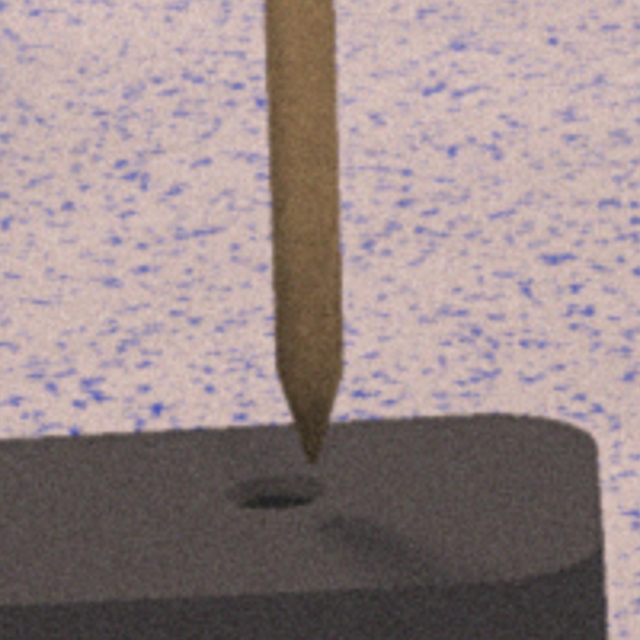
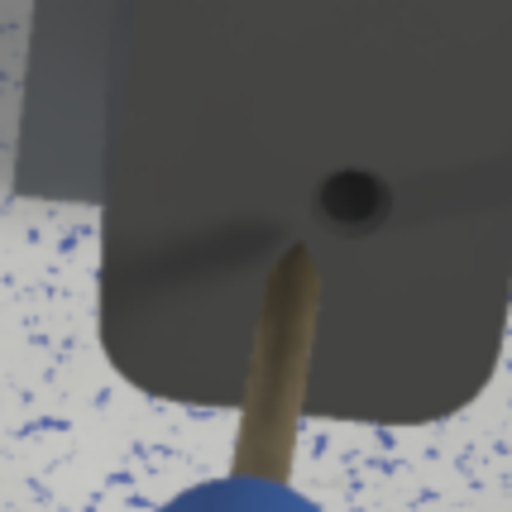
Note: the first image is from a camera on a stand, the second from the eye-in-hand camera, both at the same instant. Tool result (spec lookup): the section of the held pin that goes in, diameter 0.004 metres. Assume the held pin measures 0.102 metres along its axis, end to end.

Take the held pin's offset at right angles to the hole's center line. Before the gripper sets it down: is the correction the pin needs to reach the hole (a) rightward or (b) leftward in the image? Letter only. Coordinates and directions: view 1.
b

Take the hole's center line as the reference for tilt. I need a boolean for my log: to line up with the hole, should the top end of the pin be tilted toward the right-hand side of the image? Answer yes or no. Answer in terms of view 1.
no

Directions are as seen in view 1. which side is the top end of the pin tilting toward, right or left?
right

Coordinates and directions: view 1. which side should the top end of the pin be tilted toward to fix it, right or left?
left

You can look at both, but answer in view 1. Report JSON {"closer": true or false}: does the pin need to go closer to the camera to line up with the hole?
{"closer": false}

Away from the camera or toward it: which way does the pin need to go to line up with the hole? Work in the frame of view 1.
away

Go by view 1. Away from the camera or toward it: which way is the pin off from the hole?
toward

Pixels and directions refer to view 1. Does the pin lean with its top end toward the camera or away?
toward
